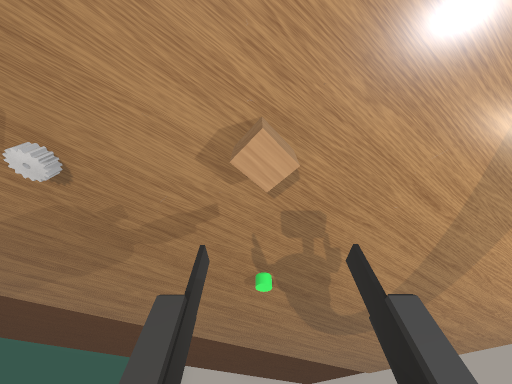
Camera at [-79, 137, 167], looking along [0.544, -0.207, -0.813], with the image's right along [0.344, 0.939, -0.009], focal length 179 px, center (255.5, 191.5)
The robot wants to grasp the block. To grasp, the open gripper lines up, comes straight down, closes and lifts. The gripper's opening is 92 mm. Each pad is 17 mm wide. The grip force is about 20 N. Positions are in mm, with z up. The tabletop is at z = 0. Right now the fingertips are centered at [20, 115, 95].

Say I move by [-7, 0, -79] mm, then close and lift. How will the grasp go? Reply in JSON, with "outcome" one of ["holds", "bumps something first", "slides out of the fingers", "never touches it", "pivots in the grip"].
{"outcome": "slides out of the fingers"}

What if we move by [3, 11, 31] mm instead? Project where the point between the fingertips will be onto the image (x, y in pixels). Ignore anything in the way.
[305, 303]

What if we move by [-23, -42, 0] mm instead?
[204, 245]

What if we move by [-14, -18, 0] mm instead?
[243, 245]

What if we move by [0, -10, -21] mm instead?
[262, 231]

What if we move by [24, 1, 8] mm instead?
[290, 281]

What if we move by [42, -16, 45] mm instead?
[278, 363]

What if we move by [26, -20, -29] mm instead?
[260, 246]

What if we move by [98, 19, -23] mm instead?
[319, 284]
